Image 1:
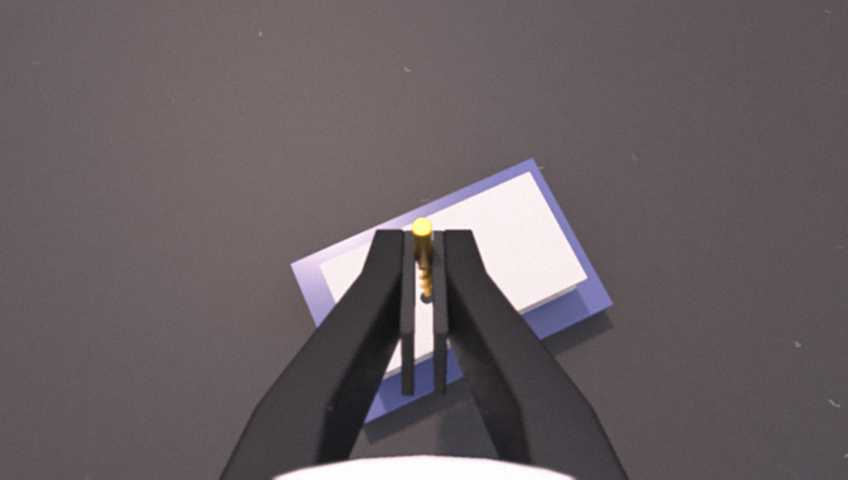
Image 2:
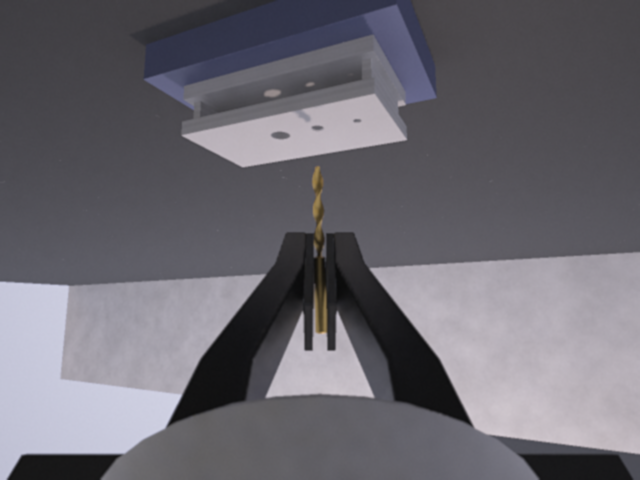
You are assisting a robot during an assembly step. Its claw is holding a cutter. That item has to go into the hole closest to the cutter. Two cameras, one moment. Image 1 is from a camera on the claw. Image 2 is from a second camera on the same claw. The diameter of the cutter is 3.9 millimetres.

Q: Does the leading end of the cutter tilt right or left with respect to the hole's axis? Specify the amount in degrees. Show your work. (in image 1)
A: Leading end at x=426, y=289
50 mm back along its center line: x=422, y=234
If it were straight, that would be at x=427, y=240
The difference has a component of 5.4 px left
At about 4.94 px/mm, that's 5.4 / 4.94 = 1.1 mm
Its rear end leans asin(1.1 / 50) = 1° that way, so its leading end points right
=> right, 1 degree
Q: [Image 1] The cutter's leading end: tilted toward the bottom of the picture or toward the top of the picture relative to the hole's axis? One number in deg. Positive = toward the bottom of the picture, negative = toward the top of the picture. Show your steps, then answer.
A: Leading end at x=426, y=289
50 mm back along its center line: x=422, y=234
If it were straight, that would be at x=427, y=240
The difference has a component of 6.8 px toward the top of the picture
At about 4.75 px/mm, that's 6.8 / 4.75 = 1.4 mm
Its rear end leans asin(1.4 / 50) = 2° that way, so its leading end points toward the bottom of the picture
=> 2
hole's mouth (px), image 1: x=427, y=297
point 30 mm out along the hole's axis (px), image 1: x=427, y=275
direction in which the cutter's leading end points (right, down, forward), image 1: [0.02, 0.30, 0.95]
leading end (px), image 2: x=317, y=167
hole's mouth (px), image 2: x=317, y=128
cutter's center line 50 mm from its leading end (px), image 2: x=320, y=318
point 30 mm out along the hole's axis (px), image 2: x=317, y=213
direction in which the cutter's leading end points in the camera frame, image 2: [-0.02, -0.99, 0.14]
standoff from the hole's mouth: 14.3 mm
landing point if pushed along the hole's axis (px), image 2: x=317, y=127
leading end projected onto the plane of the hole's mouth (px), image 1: x=426, y=299
